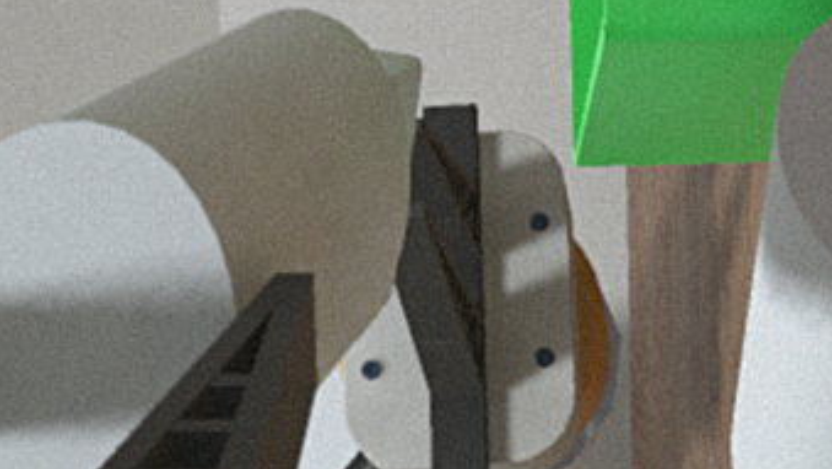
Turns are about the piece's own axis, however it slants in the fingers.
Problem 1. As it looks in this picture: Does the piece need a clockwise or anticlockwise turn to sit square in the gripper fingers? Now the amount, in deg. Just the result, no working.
9° anticlockwise
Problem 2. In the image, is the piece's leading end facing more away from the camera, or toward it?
Away
